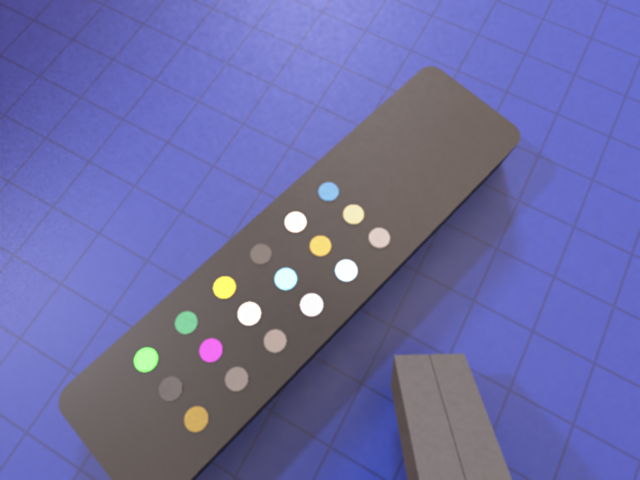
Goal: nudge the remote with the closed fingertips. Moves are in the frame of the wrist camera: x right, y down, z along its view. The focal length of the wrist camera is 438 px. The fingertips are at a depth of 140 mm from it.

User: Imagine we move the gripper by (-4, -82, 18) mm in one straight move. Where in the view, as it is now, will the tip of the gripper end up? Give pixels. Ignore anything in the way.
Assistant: (403, 127)

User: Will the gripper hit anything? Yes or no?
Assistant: Yes

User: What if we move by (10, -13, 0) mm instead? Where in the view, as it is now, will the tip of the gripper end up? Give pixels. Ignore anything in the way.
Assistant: (457, 329)

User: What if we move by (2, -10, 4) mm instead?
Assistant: (428, 336)
